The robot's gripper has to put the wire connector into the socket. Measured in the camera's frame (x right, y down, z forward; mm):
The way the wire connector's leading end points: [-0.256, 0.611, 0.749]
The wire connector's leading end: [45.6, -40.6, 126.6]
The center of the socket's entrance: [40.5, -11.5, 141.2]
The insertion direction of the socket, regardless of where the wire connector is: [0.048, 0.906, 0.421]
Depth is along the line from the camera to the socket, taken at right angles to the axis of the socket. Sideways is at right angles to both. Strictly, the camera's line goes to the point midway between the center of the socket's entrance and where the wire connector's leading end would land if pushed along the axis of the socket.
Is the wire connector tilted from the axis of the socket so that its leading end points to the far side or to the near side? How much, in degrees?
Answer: 20.1° to the far side
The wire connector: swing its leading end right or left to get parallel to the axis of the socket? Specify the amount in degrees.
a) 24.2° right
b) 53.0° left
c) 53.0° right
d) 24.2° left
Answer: a
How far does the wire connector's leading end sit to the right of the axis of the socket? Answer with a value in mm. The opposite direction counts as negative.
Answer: 6.7
